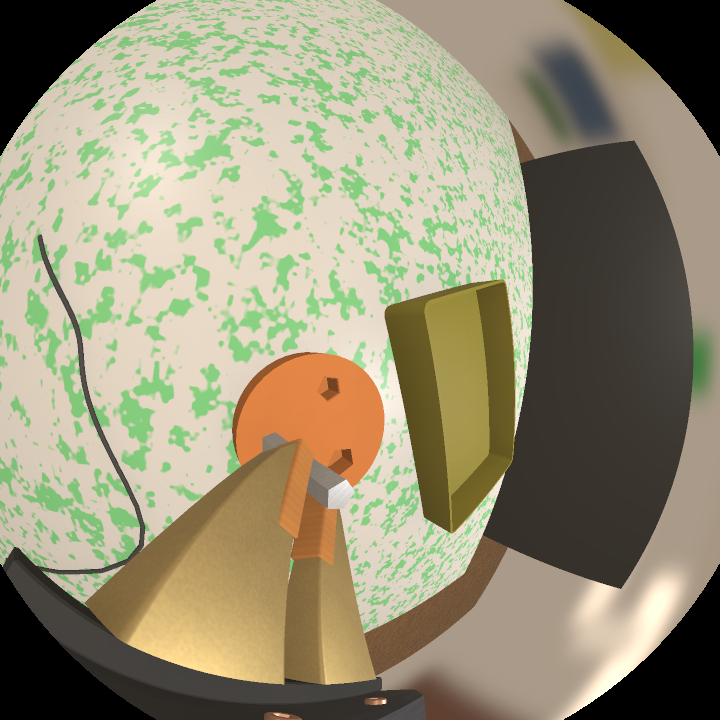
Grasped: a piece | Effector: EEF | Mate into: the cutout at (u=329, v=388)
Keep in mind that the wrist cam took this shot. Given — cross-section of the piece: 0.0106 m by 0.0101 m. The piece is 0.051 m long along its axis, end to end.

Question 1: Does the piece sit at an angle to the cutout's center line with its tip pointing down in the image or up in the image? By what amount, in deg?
1 deg down

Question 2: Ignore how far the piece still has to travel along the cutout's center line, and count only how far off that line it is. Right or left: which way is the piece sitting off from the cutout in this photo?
left

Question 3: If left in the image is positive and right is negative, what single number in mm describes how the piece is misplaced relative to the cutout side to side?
+34.3 mm

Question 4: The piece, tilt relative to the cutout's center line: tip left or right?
left

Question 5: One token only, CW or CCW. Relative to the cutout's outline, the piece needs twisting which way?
CW

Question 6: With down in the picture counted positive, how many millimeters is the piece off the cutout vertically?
20.7 mm

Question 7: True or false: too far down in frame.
True
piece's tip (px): [271, 443]
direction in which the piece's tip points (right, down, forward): [-0.66, -0.05, 0.75]
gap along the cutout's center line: 6.9 mm
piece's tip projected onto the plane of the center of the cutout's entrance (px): [267, 438]
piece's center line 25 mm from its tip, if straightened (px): [290, 467]
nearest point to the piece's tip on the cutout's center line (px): [336, 390]
